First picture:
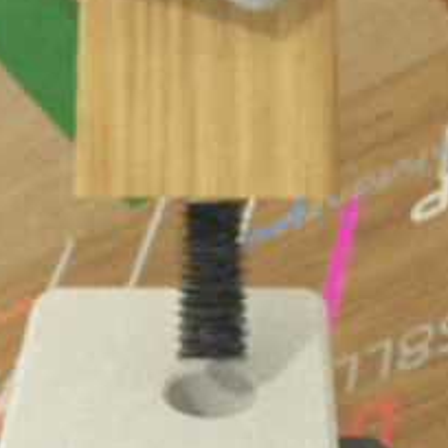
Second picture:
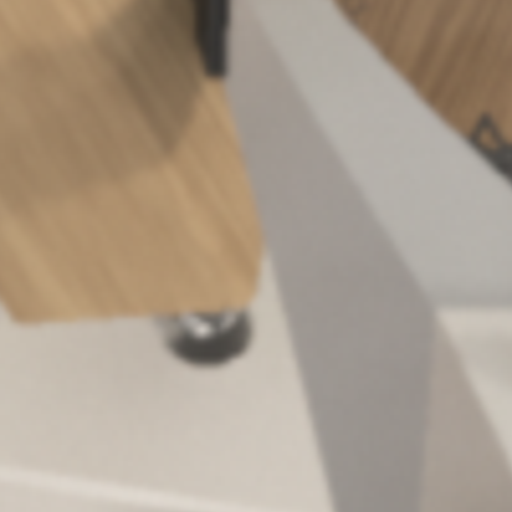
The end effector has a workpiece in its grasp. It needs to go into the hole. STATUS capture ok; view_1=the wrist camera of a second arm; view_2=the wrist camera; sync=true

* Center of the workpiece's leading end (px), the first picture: (212, 360)
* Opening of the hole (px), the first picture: (212, 389)
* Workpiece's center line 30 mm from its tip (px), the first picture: (213, 69)
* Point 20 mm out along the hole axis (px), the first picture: (210, 217)
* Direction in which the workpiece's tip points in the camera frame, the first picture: [0.00, 1.00, -0.02]
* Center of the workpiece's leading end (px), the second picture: (209, 305)
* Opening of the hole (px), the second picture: (205, 324)
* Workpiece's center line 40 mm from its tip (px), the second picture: (55, 56)
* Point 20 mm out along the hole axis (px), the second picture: (223, 213)
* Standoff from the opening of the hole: 3.6 mm
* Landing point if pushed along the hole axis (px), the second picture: (206, 324)
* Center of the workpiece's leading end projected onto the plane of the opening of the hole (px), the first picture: (212, 390)
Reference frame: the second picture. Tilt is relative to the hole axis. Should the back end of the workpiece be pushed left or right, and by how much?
Right, 25.5°
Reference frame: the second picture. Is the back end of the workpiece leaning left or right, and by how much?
Left, 25.5°
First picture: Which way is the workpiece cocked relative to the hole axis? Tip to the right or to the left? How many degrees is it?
Left, 1.0 degrees
